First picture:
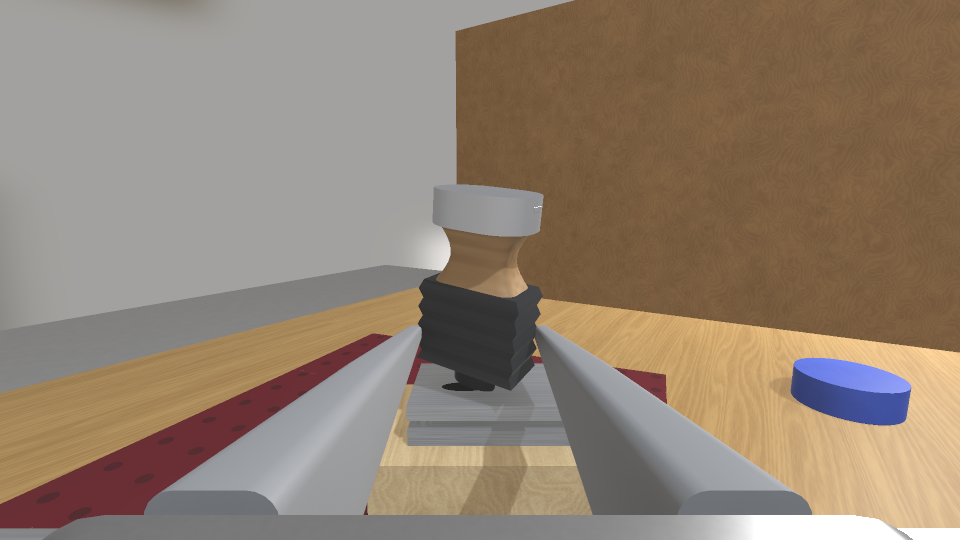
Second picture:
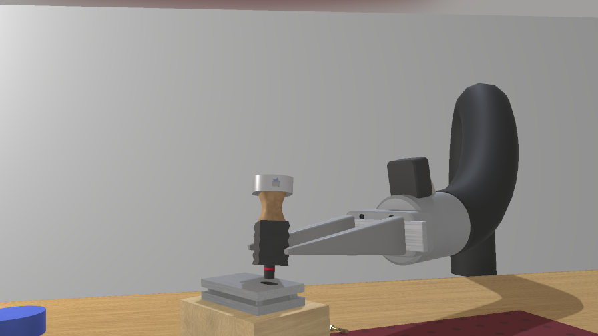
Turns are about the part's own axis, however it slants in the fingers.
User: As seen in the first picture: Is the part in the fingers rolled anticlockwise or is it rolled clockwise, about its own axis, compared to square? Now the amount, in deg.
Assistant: 29 degrees clockwise

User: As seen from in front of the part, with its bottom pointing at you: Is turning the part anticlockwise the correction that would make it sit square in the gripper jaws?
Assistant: no
